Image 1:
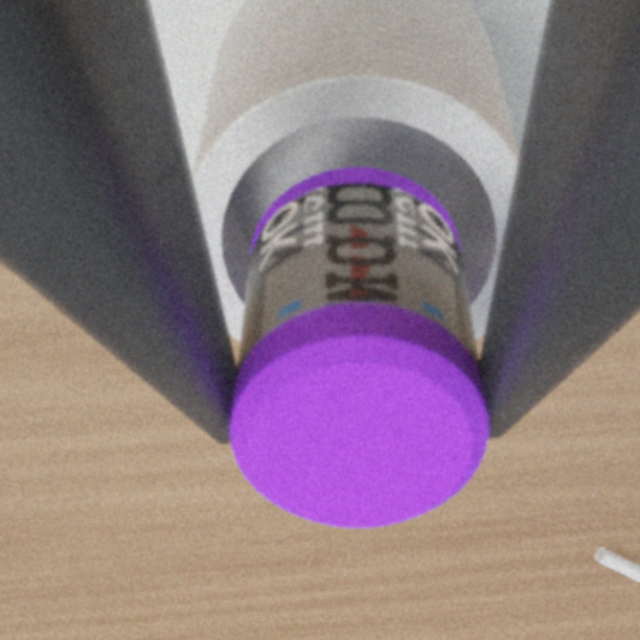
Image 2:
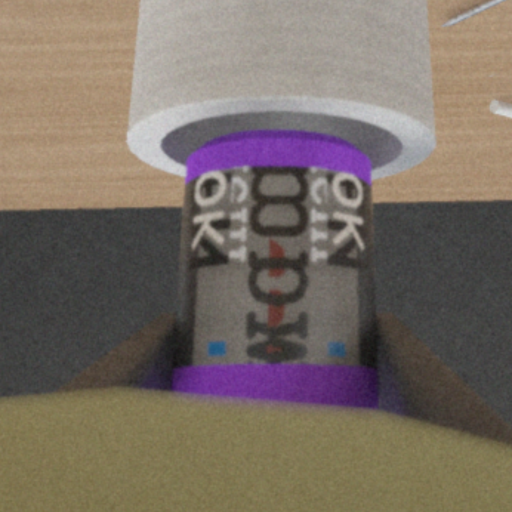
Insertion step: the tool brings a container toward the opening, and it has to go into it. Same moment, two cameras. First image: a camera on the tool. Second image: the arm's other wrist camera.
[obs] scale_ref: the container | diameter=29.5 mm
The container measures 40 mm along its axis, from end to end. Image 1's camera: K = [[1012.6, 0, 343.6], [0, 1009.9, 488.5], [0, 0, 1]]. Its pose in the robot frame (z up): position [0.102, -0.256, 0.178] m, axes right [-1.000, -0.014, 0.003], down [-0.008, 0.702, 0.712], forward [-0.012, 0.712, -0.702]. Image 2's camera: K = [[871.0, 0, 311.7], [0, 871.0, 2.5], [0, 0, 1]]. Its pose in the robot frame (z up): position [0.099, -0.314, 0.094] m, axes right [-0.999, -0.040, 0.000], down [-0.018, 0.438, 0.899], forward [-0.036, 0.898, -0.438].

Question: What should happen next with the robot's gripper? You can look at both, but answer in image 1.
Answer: It's lined up and straight, so push it straight in.
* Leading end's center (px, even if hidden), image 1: (355, 256)
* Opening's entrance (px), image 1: (358, 249)
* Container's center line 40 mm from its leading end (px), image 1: (359, 449)
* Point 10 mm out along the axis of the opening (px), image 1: (359, 289)
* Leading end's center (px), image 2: (279, 153)
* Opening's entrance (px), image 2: (282, 150)
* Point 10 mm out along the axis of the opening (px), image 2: (281, 213)
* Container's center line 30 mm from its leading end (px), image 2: (276, 353)
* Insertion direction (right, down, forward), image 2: [0.00, -0.90, 0.44]
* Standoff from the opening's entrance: 0.2 mm
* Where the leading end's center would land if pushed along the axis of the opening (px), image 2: (279, 152)
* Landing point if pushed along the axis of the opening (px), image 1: (355, 256)
